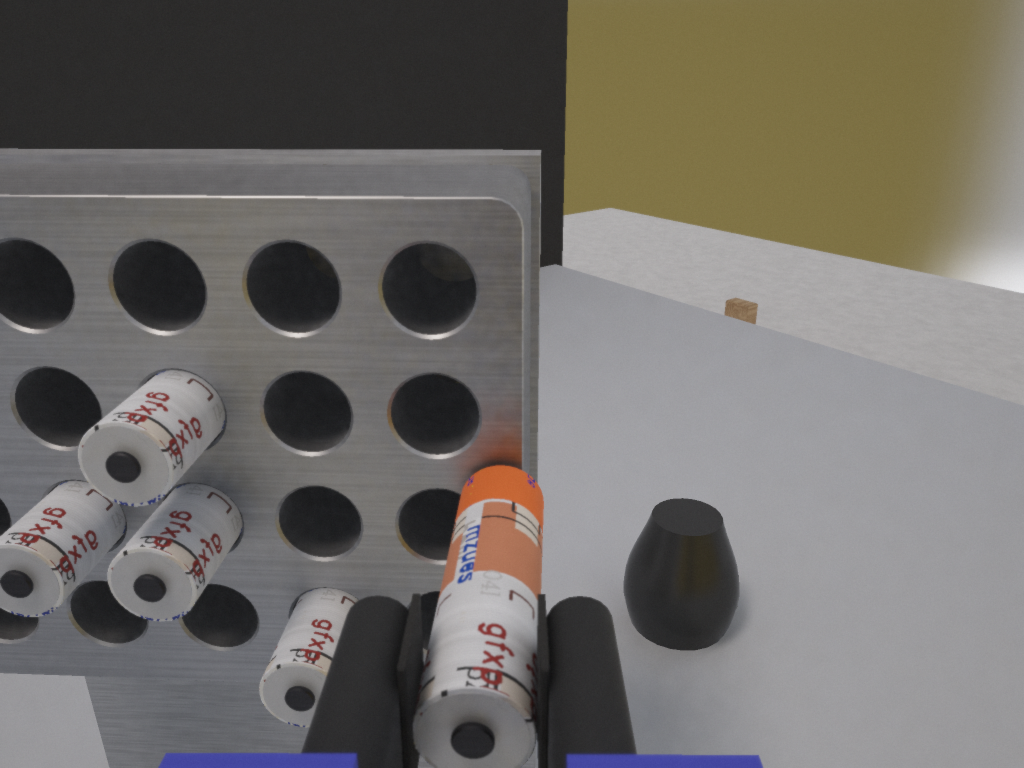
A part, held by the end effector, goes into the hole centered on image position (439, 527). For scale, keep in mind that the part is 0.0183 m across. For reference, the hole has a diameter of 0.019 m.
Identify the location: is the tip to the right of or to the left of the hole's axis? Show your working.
Tip at (502, 501), hole at (439, 527)
Gap along the axis ≈ 1.4 mm
Pushed straight in, it lands at (502, 497)
Its miss has a component of 56.5 px right
Scale that way ≈ 4.47 px/mm
Offset = 56.5 / 4.47 = 12.6 mm
=> Right
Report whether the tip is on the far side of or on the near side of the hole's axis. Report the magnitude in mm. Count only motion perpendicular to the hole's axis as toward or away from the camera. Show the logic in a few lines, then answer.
Tip at (502, 501), hole at (439, 527)
Gap along the axis ≈ 1.4 mm
Pushed straight in, it lands at (502, 497)
Its miss has a component of 40.4 px to the near side
Scale that way ≈ 3.82 px/mm
Offset = 40.4 / 3.82 = 10.6 mm
=> 10.6 mm to the near side
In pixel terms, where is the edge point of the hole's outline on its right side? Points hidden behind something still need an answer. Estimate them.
(480, 534)
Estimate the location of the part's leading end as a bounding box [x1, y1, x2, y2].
[461, 464, 543, 536]
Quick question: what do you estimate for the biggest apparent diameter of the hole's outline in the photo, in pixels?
84
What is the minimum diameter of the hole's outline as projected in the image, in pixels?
70
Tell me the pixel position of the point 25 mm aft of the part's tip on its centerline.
(493, 570)
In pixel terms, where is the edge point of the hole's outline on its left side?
(398, 519)
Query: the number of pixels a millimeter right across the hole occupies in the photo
4.4
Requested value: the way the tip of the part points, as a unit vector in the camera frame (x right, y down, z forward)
[0.05, -0.39, 0.92]
